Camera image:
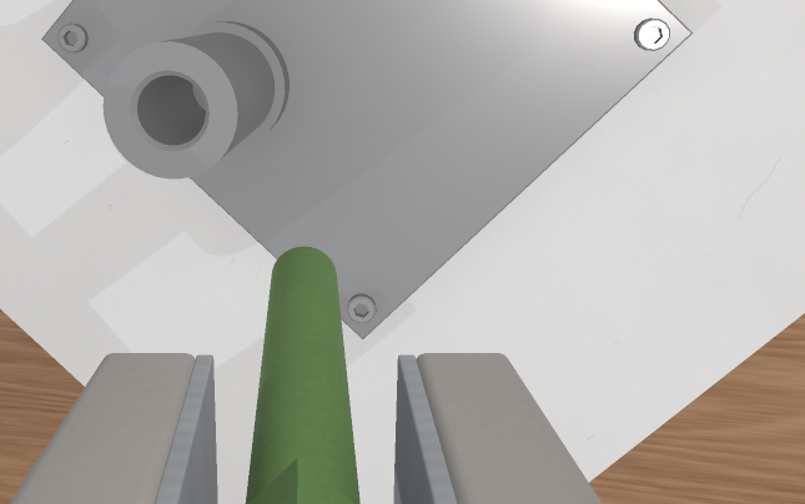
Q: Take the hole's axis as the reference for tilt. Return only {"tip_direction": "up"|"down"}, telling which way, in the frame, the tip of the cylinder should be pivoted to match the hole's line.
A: {"tip_direction": "down"}
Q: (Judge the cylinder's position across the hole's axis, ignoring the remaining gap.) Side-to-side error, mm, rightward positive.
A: 21 mm
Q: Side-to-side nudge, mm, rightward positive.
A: -21 mm
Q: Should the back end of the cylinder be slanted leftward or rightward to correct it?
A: It should be slanted leftward.
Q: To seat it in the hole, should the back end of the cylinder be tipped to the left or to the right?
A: left
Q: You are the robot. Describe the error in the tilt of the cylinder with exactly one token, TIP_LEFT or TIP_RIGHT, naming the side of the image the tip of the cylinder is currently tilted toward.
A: TIP_LEFT
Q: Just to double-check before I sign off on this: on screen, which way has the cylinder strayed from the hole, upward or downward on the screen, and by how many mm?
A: Downward, 26 mm
